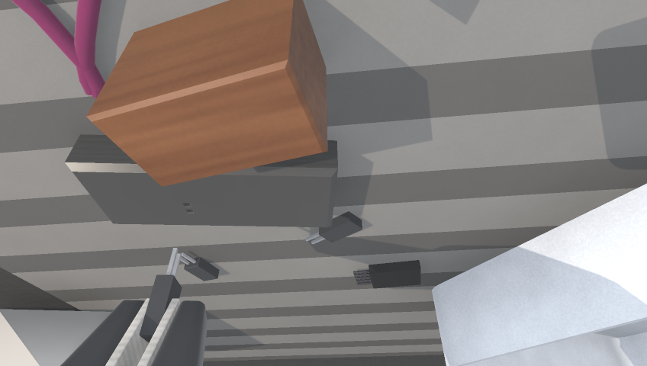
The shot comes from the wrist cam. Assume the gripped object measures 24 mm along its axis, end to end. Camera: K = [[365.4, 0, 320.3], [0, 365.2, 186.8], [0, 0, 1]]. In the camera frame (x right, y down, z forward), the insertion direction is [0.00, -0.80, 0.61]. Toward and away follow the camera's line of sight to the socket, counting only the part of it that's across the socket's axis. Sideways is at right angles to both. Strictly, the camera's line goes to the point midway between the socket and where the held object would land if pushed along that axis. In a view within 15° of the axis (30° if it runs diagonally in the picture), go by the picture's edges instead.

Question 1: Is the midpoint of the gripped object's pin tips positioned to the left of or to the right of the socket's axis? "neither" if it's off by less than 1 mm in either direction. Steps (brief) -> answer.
Leading end at x=177, y=251, socket at x=188, y=208
Gap along the axis ≈ 14.7 mm
Pushed straight in, it lands at x=188, y=208
Its miss has a component of 0.2 px to the right
Scale that way ≈ 3.43 px/mm
Offset = 0.2 / 3.43 = 0.1 mm
Final answer: neither
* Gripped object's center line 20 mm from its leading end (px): x=158, y=323
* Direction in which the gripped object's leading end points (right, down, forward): [0.00, -0.80, 0.61]
